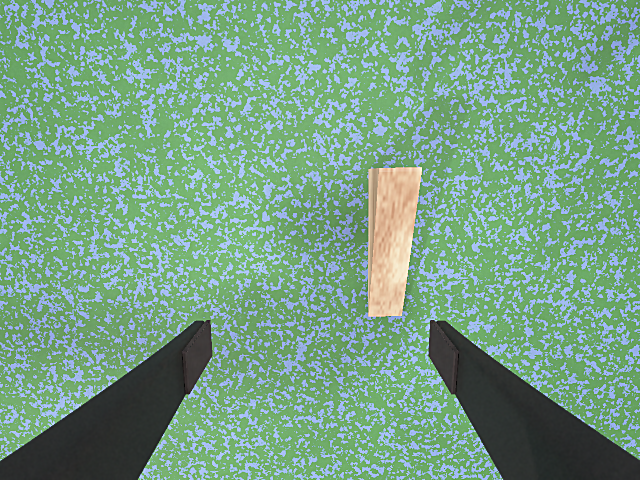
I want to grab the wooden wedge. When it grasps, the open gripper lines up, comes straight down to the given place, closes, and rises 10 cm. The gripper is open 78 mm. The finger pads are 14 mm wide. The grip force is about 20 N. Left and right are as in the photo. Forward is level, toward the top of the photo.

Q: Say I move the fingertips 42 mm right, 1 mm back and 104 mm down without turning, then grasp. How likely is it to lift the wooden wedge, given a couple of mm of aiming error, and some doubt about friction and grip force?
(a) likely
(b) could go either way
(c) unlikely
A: a

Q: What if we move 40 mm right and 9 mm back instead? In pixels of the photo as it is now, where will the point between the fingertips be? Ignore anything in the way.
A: (429, 361)

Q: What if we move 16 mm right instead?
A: (363, 337)

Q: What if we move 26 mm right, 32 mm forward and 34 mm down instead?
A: (380, 234)

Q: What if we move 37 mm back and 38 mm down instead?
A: (320, 375)

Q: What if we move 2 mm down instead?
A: (320, 334)

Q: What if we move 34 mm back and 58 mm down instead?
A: (320, 348)

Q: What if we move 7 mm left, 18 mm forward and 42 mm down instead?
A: (305, 260)

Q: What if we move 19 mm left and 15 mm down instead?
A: (273, 320)
